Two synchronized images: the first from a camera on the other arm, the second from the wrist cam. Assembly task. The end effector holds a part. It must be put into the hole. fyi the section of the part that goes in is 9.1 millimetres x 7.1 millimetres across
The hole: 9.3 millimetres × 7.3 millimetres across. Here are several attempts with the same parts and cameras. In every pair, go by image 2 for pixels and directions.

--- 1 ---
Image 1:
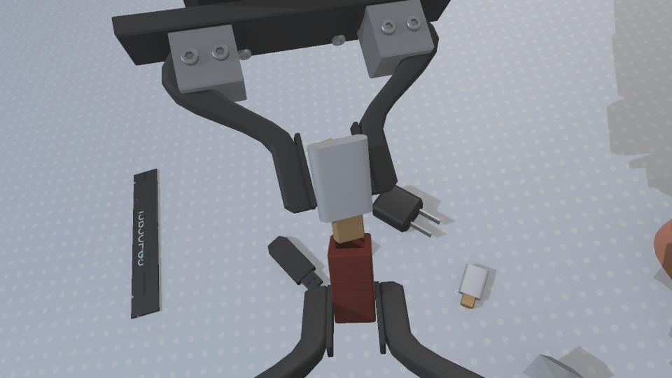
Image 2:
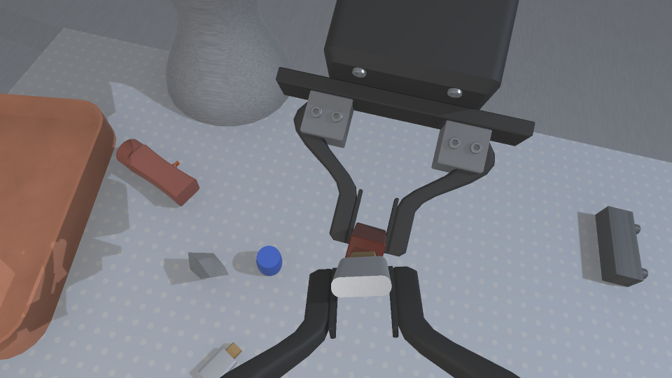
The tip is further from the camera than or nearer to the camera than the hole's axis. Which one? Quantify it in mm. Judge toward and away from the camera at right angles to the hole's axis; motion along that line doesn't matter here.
0 mm

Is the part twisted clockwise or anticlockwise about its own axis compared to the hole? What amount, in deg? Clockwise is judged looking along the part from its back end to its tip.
19° anticlockwise

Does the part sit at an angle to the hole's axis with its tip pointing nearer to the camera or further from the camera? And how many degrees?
2° further

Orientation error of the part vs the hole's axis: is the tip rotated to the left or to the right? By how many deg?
2° left
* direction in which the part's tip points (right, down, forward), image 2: [0.09, -0.08, 0.99]

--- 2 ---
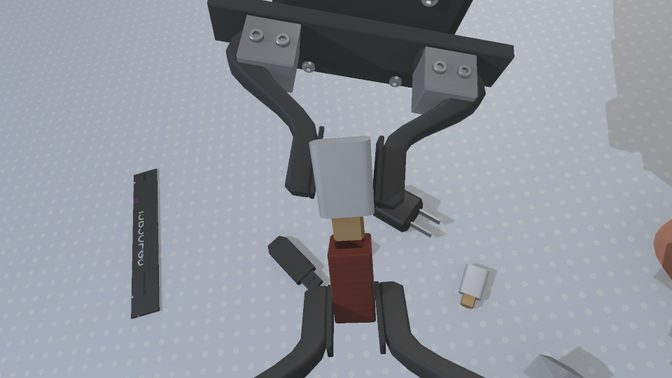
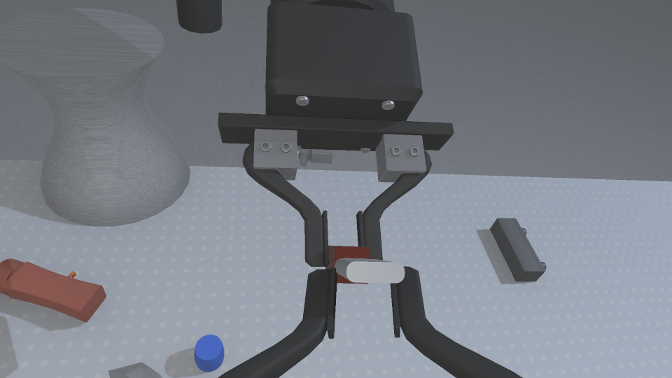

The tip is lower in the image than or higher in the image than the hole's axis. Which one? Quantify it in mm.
0 mm

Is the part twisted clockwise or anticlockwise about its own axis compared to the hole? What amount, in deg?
0°

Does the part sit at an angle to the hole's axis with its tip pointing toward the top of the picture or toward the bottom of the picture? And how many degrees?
0°

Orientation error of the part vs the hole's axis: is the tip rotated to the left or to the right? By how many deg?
1° left
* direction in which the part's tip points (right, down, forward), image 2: [-0.16, 0.12, 0.98]

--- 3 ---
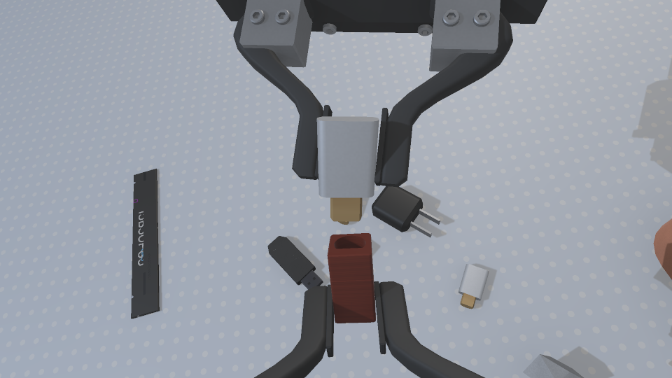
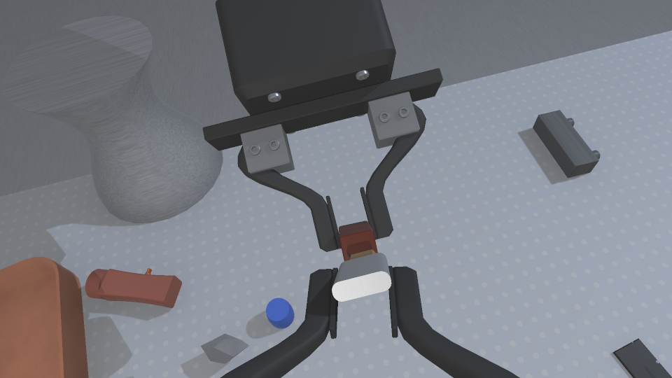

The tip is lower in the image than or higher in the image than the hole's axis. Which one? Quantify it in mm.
1 mm lower

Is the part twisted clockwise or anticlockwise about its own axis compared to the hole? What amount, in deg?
4° anticlockwise

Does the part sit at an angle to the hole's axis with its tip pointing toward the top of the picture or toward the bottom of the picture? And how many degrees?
1° up

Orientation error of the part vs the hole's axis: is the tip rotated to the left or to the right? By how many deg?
5° right
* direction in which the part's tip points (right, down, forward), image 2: [0.09, -0.08, 0.99]

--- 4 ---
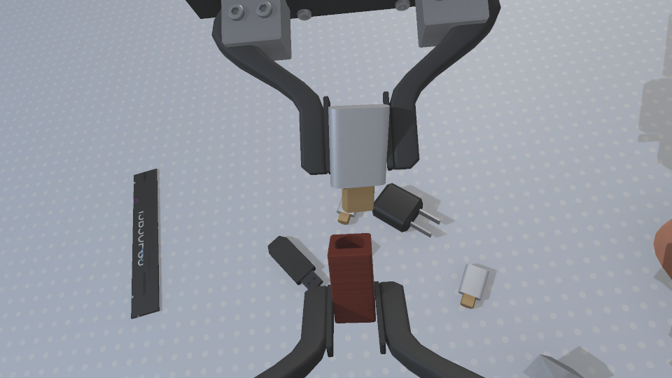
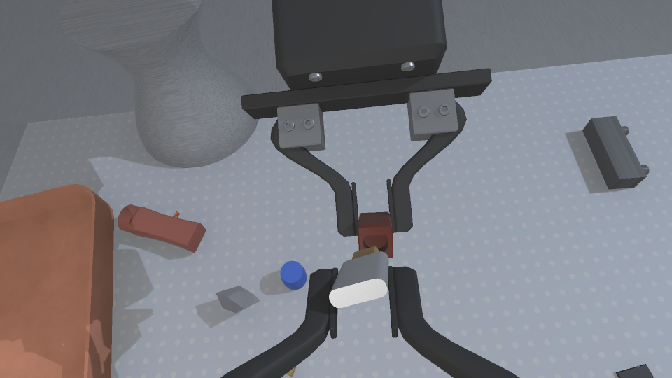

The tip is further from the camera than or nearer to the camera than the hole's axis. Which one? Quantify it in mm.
2 mm further

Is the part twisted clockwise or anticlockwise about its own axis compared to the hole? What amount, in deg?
16° anticlockwise

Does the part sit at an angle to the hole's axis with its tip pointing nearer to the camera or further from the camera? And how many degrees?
3° nearer

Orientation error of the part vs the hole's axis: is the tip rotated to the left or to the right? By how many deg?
5° right
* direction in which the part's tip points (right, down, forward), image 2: [0.16, -0.19, 0.97]

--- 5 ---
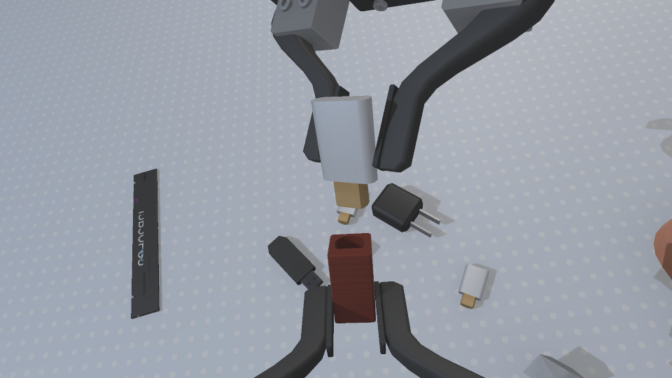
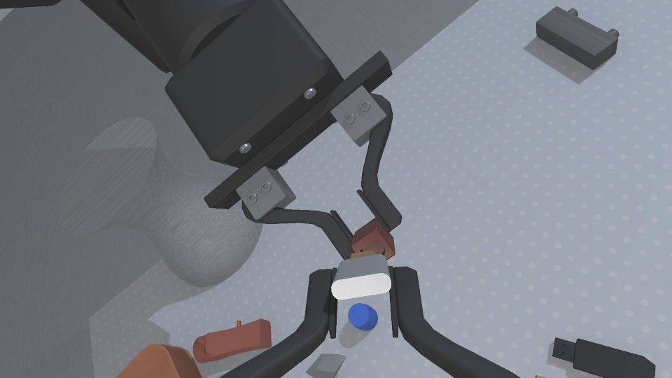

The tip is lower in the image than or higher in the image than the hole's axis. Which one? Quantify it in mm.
0 mm

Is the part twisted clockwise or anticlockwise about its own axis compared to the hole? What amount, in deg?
26° clockwise

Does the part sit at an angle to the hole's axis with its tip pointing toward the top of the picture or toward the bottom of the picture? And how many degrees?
1° down

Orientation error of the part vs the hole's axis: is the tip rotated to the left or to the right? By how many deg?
2° left
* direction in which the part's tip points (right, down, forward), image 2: [0.09, -0.08, 0.99]
